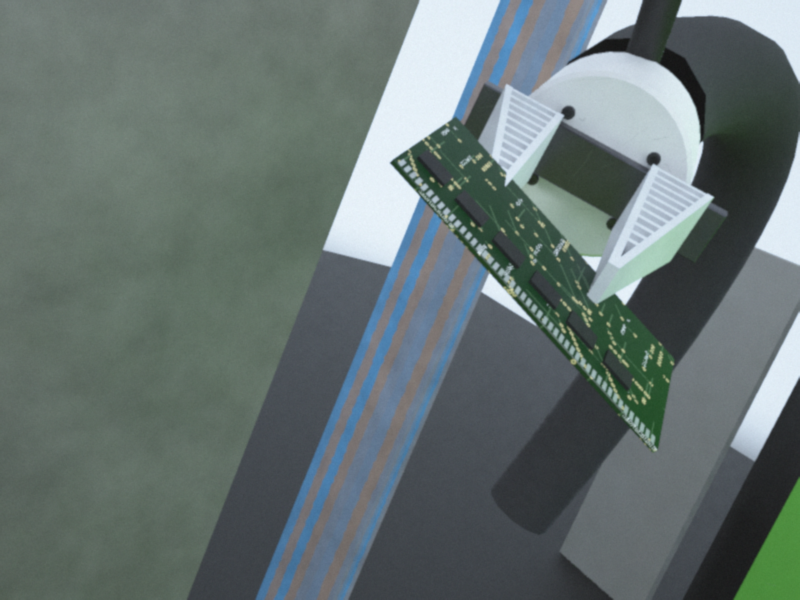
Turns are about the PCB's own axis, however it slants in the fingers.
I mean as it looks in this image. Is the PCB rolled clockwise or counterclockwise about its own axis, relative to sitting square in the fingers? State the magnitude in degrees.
Clockwise, 20°

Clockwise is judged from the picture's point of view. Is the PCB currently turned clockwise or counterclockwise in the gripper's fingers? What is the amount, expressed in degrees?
Clockwise, 20°
